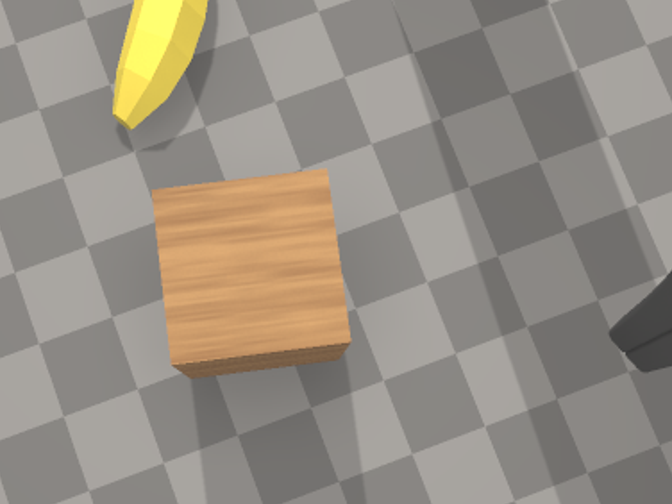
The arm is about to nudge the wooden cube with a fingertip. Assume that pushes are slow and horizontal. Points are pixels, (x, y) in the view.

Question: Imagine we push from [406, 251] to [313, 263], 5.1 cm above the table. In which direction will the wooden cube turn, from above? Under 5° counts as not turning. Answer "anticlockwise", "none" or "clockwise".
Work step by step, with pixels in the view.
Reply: In the view, it goes mostly left.
The center of mass is at [253, 282]. Projected to the push's height, it's at [251, 270].
The push's line passes through the center of mass.
Pushing left, through the center of mass, slides it with almost no turn.
Answer: none
